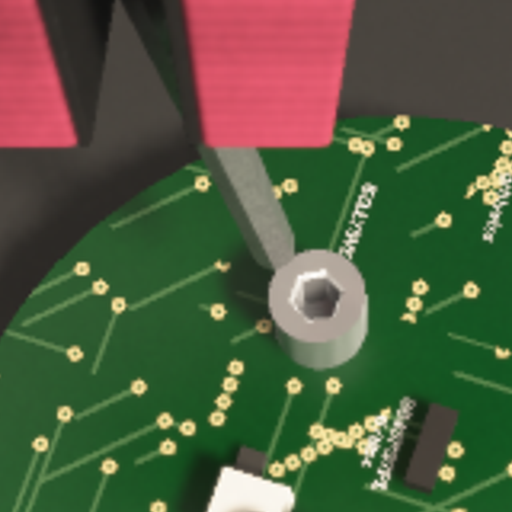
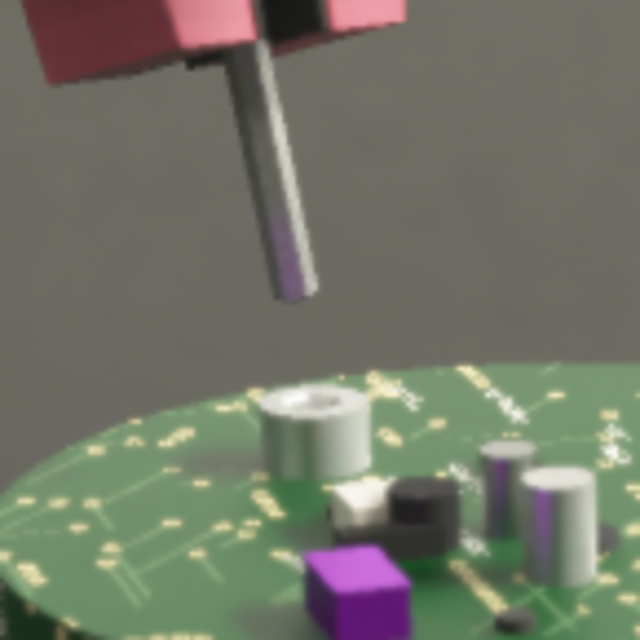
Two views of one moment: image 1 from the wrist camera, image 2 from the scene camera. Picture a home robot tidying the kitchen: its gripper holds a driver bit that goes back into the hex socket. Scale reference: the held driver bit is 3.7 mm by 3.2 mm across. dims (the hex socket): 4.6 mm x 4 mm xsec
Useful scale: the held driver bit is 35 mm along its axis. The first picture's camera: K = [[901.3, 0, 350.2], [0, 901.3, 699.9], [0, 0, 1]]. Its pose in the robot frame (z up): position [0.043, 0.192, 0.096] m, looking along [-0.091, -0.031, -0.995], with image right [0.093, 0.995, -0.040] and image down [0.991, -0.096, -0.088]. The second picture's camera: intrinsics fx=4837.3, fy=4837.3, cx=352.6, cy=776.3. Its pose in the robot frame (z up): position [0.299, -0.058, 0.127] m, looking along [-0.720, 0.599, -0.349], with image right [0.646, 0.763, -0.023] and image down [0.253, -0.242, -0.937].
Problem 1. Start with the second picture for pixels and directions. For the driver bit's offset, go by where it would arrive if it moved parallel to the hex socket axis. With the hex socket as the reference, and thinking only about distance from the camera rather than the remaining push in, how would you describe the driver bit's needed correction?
Further from the camera
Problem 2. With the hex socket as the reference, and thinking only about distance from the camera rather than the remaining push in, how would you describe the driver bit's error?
Closer to the camera than the target
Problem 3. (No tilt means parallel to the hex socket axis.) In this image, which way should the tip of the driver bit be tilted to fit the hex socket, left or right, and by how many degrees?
Left, 10 degrees
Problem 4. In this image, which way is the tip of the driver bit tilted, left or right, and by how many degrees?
Right, 10 degrees
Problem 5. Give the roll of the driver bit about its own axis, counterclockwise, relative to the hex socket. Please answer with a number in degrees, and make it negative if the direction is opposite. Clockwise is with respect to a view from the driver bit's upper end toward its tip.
19
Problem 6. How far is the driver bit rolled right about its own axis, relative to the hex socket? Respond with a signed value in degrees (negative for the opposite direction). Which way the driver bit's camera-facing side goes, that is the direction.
19
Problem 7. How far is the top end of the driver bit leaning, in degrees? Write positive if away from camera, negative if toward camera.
-3°
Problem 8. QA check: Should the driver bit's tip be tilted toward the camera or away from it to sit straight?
The tip should be tilted 3° toward the camera.
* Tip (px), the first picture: [276, 252]
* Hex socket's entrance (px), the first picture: [316, 295]
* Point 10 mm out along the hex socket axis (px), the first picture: [307, 231]
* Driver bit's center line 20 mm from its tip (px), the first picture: [183, 55]
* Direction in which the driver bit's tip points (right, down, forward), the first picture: [0.21, 0.13, 0.97]
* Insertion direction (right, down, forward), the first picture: [0.04, 0.09, 1.00]
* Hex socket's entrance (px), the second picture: [313, 401]
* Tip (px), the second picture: [296, 296]
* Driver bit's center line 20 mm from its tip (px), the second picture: [247, 64]
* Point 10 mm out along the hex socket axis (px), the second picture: [310, 285]
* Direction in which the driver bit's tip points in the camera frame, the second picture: [0.19, 0.90, 0.40]
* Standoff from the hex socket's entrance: 9.9 mm
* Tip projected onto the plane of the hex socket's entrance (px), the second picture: [299, 411]
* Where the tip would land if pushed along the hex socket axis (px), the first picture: [289, 313]
